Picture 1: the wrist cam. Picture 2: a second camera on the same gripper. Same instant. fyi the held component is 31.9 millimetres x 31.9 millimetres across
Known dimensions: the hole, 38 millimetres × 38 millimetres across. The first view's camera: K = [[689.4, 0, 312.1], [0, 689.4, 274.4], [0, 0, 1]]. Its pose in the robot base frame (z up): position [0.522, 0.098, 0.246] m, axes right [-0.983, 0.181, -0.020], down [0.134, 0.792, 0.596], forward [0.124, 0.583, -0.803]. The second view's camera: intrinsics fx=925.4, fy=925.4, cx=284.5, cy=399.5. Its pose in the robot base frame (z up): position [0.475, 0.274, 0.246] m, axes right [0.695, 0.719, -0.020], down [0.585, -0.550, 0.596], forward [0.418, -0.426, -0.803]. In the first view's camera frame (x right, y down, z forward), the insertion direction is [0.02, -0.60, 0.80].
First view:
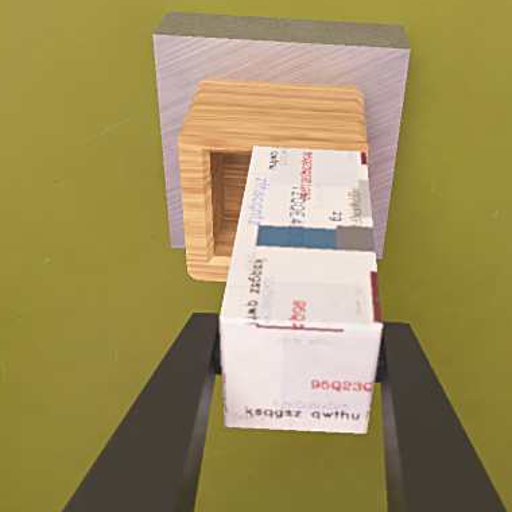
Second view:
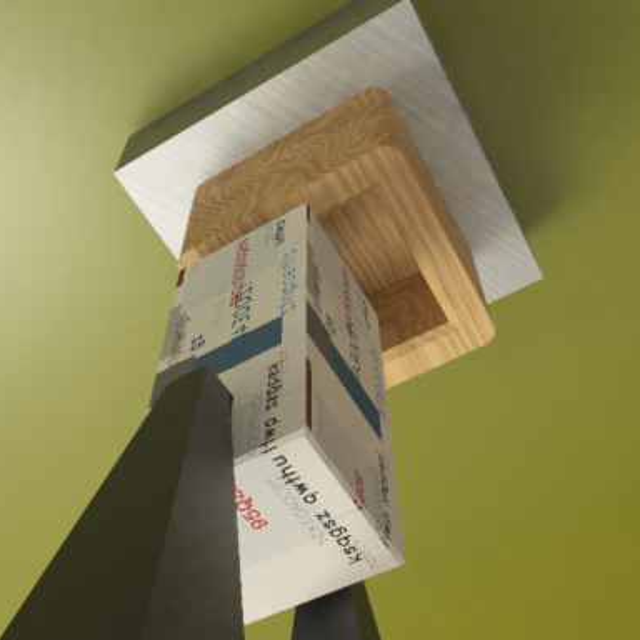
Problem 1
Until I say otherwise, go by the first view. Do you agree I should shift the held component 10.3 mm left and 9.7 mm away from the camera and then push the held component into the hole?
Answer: Yes. It's already straight, so go ahead.
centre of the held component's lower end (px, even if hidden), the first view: (307,196)
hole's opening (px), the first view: (272,213)
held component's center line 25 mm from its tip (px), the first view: (305,243)
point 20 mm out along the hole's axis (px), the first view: (267,249)
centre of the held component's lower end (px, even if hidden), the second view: (280,291)
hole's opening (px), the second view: (339,300)
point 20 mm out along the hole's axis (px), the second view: (342,348)
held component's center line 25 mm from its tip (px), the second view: (277,354)
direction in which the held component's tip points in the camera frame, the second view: [0.02, -0.60, 0.80]
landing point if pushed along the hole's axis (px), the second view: (280,282)
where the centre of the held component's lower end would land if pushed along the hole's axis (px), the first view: (307,189)
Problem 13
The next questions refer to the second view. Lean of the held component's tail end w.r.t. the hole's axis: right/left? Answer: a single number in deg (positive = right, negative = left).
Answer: 0
